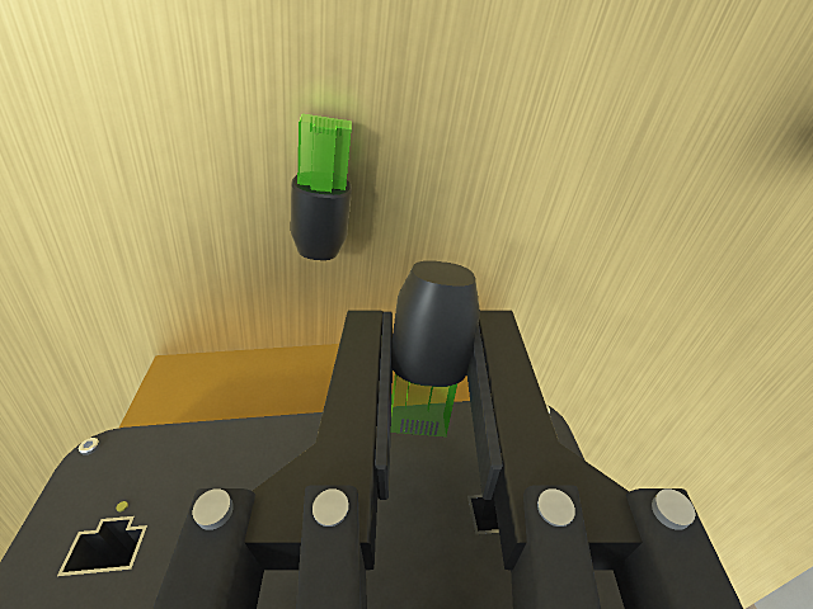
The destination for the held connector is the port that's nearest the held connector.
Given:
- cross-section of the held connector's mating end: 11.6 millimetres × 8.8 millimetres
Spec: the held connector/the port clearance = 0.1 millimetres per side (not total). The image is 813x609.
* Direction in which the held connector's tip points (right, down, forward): [-0.13, 0.89, 0.44]
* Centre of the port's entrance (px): x=502, y=511
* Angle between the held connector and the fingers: 106°
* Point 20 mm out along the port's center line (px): x=517, y=454
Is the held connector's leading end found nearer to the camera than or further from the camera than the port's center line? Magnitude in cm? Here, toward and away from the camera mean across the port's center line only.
Further, 0.9 cm
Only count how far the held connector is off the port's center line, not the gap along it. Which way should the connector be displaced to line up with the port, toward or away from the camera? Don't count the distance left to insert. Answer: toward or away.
toward
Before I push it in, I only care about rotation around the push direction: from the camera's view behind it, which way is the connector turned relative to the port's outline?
Clockwise
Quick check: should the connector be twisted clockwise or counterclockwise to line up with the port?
counterclockwise
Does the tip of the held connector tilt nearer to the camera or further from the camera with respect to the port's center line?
Nearer
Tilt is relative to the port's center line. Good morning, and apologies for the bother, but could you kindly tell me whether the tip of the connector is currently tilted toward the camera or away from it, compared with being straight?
Toward
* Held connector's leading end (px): x=417, y=424
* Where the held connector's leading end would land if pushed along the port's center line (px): x=416, y=457
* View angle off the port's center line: 29°
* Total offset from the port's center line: 2.1 cm
